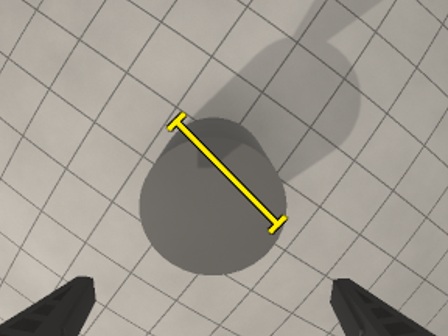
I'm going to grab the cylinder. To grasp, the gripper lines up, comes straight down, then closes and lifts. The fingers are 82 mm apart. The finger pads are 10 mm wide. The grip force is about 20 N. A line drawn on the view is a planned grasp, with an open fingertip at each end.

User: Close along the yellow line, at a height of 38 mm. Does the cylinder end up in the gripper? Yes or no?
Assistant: Yes
